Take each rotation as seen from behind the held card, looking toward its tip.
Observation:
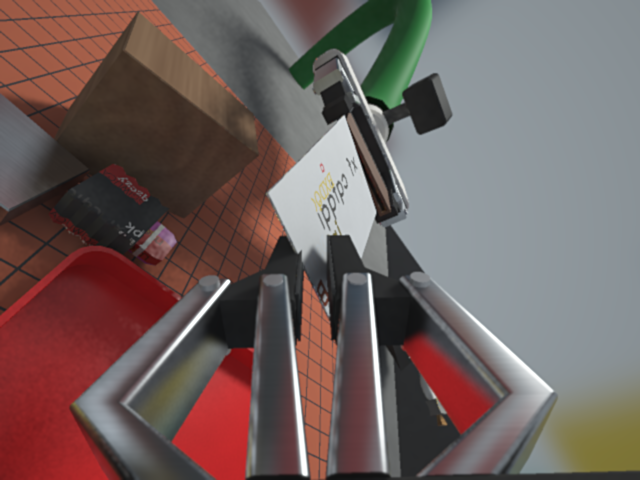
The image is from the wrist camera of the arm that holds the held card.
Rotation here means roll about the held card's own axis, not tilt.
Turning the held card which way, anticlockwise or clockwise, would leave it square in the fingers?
Clockwise

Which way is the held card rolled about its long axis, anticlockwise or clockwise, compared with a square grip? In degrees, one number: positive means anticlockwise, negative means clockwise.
22
